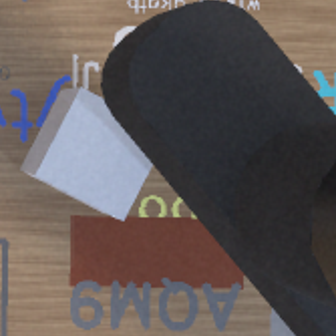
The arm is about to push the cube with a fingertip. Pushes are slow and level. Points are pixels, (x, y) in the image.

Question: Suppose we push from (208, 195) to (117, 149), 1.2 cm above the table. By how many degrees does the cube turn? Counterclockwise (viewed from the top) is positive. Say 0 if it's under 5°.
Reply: 14
